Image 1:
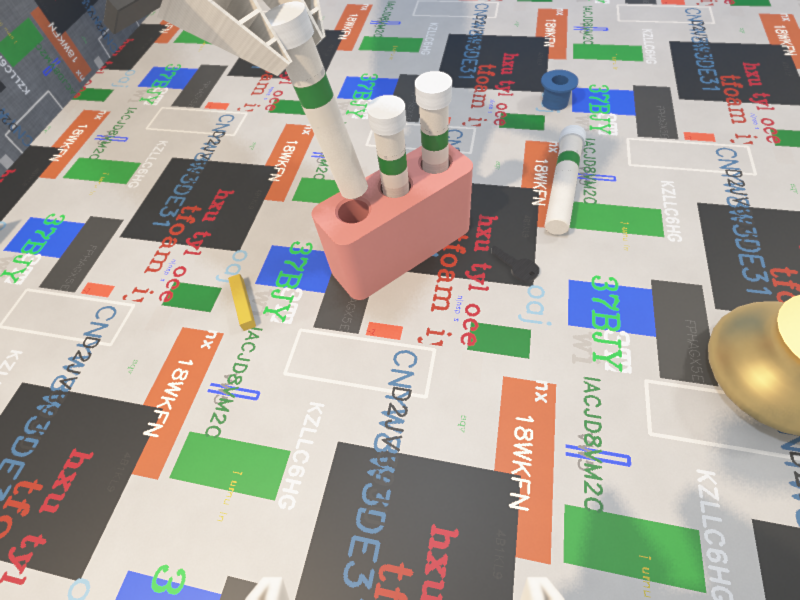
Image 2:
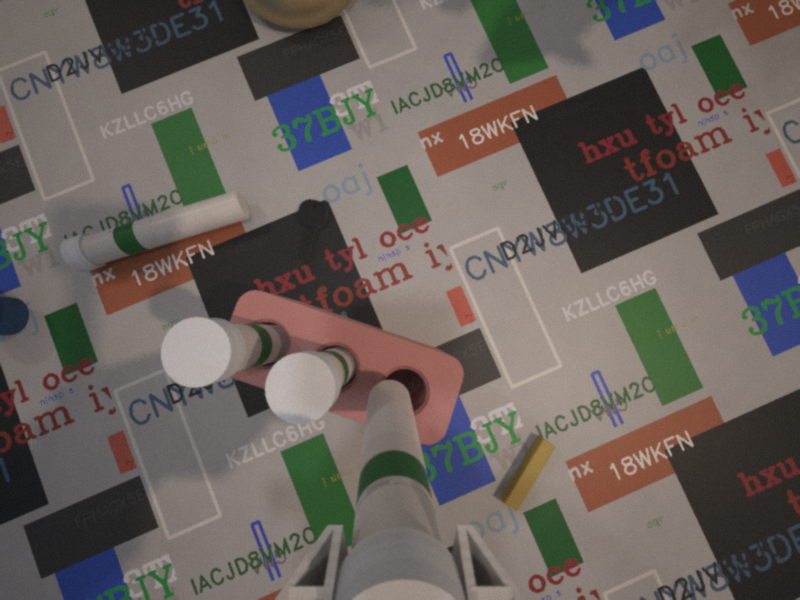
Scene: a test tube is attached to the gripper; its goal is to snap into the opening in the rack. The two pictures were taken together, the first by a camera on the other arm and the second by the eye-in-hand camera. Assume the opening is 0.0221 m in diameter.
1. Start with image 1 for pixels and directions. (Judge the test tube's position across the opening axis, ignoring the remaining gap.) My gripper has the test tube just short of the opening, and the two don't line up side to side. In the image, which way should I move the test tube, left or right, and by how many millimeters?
Left, 4.1 mm

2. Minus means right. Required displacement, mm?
4.1 mm

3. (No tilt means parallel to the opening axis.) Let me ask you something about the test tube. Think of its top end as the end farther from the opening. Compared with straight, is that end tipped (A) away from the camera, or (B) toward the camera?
A

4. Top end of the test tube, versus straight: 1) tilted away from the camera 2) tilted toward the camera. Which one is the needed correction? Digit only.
2

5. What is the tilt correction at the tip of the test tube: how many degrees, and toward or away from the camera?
5° away from the camera

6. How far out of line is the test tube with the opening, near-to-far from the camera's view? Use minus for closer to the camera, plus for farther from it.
+5.9 mm

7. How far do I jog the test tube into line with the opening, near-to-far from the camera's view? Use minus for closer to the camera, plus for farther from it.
-5.9 mm

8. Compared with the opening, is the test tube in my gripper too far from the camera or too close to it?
It's too far from the camera.

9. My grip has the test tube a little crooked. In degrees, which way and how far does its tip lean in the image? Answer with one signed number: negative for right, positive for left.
-8°

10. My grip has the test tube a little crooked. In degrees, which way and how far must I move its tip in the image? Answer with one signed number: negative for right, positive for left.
8°
